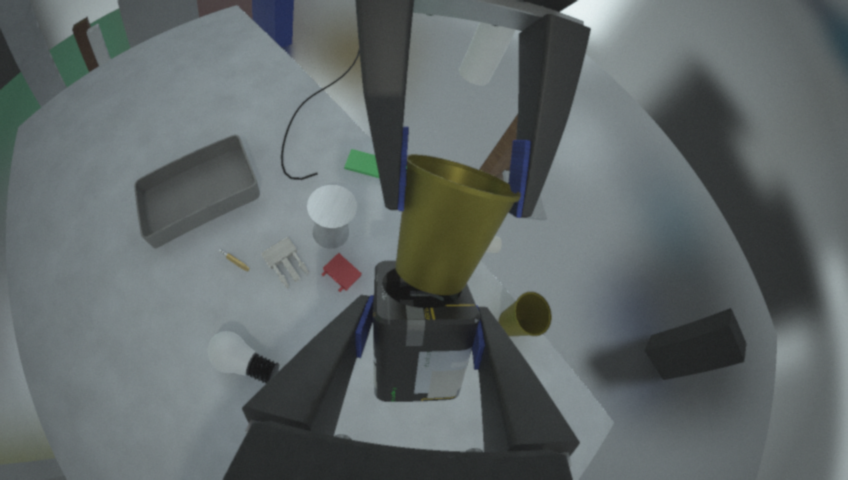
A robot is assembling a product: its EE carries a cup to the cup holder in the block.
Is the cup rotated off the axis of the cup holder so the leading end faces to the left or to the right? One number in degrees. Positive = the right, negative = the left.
-11
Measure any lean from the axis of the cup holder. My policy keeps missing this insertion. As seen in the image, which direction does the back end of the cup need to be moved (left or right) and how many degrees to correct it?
Left, 11 degrees
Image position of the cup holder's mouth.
(422, 283)
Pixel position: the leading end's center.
(430, 273)
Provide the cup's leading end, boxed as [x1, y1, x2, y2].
[395, 254, 465, 294]
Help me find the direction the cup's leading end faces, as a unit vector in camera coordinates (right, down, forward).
[-0.26, 0.87, 0.42]
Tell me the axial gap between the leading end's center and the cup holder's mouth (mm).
8
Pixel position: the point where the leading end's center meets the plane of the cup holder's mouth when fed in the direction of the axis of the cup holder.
(429, 286)
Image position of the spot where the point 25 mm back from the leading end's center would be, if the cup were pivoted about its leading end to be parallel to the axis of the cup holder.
(436, 225)
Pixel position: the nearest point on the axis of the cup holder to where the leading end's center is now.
(423, 270)
